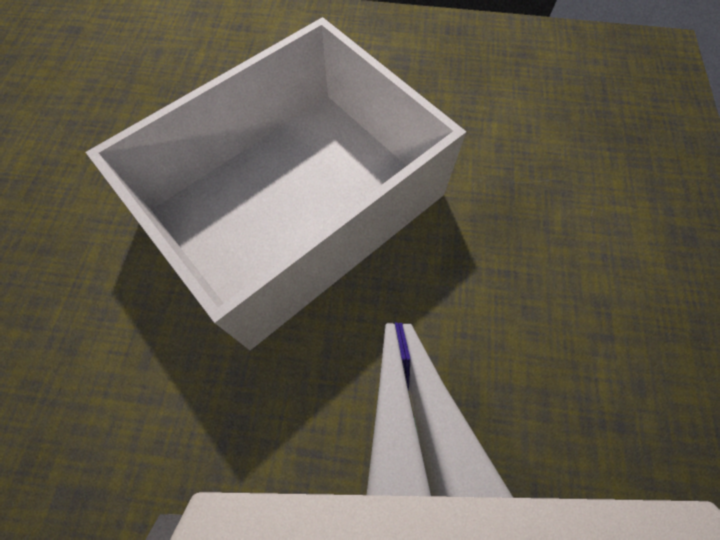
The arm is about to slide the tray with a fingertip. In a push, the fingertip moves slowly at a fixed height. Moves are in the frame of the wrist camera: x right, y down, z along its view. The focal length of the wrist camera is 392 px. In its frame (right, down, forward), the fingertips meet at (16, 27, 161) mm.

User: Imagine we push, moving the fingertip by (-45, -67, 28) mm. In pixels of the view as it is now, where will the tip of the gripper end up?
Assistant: (298, 188)

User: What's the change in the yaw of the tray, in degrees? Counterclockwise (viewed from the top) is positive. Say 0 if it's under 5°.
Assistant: 0

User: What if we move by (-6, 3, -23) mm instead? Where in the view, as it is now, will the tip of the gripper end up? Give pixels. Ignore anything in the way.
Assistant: (387, 355)

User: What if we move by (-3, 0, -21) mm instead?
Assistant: (396, 346)
